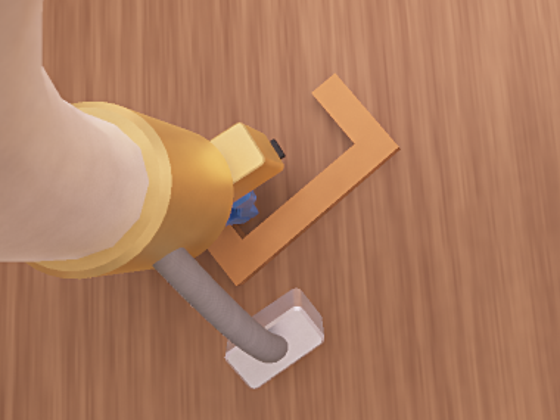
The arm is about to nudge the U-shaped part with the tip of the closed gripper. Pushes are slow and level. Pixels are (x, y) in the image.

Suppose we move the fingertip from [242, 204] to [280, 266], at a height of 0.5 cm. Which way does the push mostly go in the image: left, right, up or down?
down

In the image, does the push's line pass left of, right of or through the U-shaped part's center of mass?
Left of it

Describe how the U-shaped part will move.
It slides, and turns counterclockwise by about 25° (seen from above).
